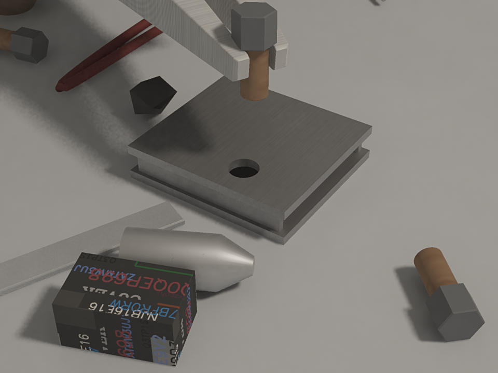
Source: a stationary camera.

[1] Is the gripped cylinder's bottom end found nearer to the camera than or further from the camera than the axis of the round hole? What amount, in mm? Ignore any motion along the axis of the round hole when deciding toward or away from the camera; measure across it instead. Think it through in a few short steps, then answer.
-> Tip at x=254, y=95, round hole at x=243, y=168
Gap along the axis ≈ 31.9 mm
Pushed straight in, it lands at x=254, y=158
Its miss has a component of 9.8 px further from the camera
Scale that way ≈ 1.38 px/mm
Offset = 9.8 / 1.38 = 7.1 mm
Answer: 7.1 mm further

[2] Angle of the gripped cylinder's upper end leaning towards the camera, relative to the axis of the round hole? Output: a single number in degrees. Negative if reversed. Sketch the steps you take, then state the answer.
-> If it were straight, the gripped cylinder would be seen about 58° from end-on
It's seen about 63° from end-on
Its upper end leans 63 - 58 = 5° further from the camera, so its tip points nearer to the camera
Answer: -5

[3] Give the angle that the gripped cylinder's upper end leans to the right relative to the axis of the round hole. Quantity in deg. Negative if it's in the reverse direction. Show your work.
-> Tip at x=254, y=95
30 mm back along its center line: x=254, y=26
If it were straight, that would be at x=254, y=29
The difference has a component of 0.3 px to the left
At about 2.58 px/mm, that's 0.3 / 2.58 = 0.1 mm
Its upper end leans asin(0.1 / 30) = 0° that way
Answer: 0

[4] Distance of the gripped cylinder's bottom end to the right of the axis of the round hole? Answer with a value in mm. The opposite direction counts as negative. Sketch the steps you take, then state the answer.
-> Tip at x=254, y=95, round hole at x=243, y=168
Gap along the axis ≈ 31.9 mm
Pushed straight in, it lands at x=254, y=158
Its miss has a component of 10.6 px to the right
Scale that way ≈ 2.34 px/mm
Offset = 10.6 / 2.34 = 4.5 mm
Answer: 4.5
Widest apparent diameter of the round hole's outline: 32 px
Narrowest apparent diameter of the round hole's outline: 19 px
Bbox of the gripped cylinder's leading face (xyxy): [241, 89, 266, 101]
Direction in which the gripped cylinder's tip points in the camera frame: [0.00, 0.83, 0.55]
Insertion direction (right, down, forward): [0.00, 0.79, 0.62]
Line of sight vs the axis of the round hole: 53°
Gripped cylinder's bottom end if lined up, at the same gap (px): x=243, y=104
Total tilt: 4°
